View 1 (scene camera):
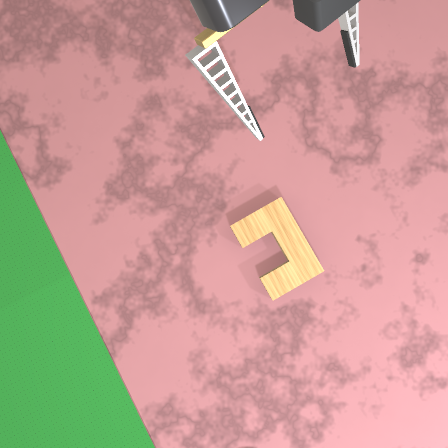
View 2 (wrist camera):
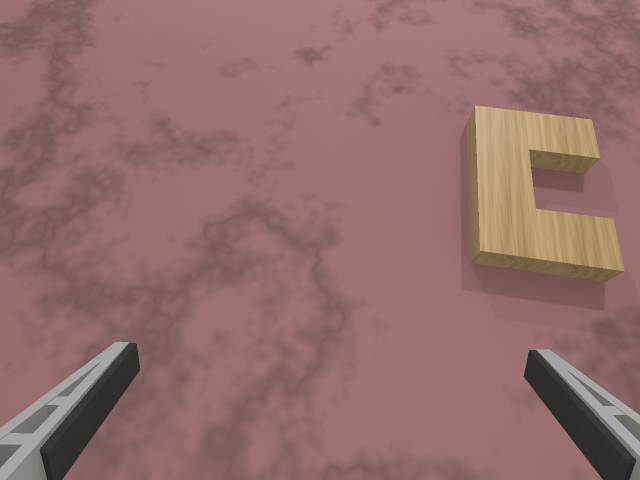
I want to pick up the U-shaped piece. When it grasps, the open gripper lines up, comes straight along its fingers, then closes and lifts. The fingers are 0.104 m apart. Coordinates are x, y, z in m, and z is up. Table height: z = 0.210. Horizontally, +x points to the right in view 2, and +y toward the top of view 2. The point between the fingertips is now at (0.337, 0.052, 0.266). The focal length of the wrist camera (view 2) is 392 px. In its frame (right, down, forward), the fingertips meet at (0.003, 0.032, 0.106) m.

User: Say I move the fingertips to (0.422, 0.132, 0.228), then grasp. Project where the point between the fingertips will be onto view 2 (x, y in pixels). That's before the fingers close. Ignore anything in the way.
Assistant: (517, 192)

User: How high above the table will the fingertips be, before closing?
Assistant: 0.018 m

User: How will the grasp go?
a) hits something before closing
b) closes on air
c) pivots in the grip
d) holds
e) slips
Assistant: b
